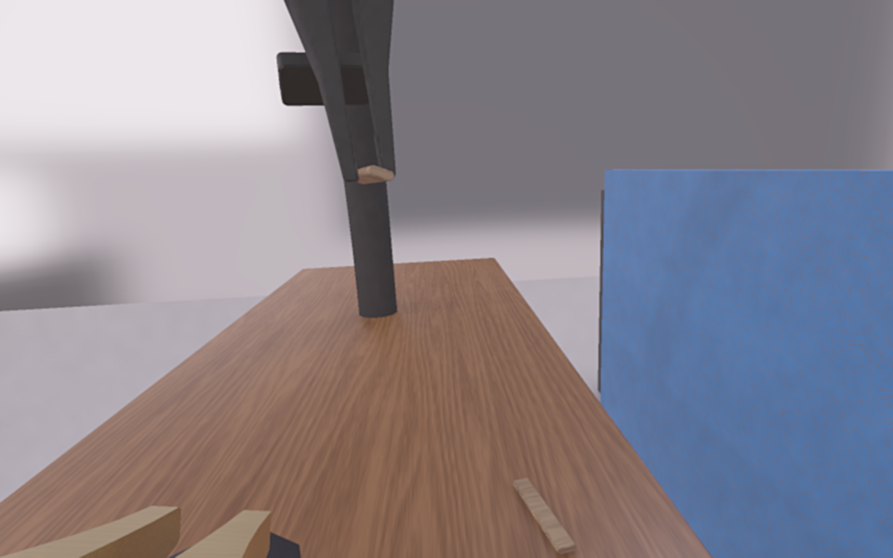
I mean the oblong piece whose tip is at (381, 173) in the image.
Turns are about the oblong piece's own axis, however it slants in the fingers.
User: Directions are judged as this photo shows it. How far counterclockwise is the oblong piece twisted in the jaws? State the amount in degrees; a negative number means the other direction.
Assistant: -21.4
